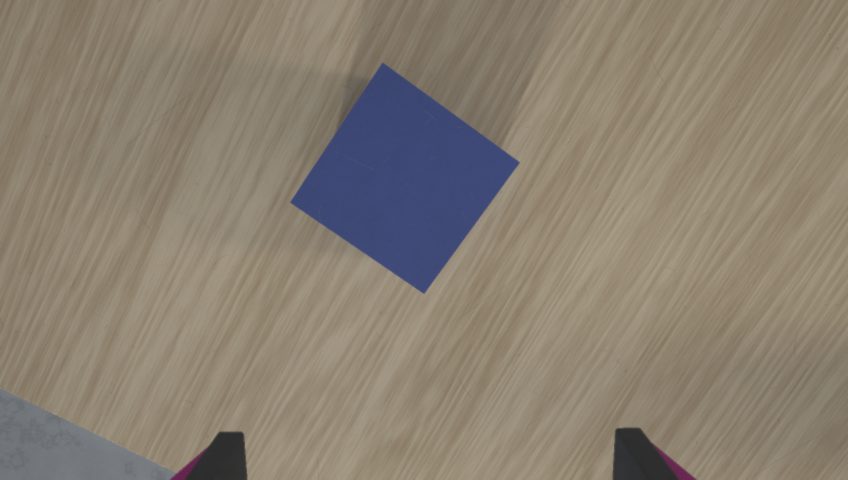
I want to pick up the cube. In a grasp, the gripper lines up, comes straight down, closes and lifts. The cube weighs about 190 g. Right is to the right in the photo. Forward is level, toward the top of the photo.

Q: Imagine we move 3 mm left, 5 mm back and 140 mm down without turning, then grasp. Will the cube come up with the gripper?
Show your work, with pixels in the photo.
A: Open fingertips: (344, 289) and (498, 288)
Their height above the table: 16 mm
Way in: clear.
Between the pads: nothing. They close 5 mm to the side of it.
Answer: No.
